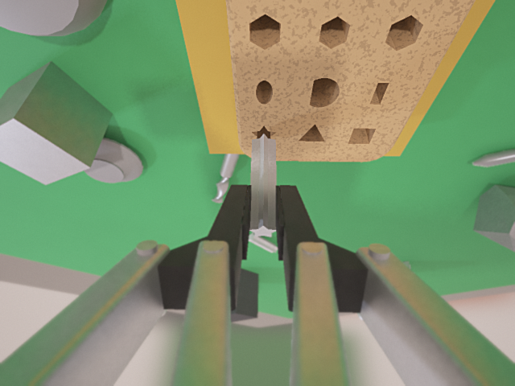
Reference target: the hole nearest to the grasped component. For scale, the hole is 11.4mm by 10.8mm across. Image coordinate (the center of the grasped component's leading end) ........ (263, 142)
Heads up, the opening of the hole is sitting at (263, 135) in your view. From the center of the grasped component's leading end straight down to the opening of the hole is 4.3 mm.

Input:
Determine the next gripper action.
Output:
It's lined up and straight, so push it straight in.
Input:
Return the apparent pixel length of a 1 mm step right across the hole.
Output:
2.2
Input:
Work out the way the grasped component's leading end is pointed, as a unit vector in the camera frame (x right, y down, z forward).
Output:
[0.01, -0.86, 0.51]
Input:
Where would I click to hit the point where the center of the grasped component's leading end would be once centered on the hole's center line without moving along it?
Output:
(263, 142)
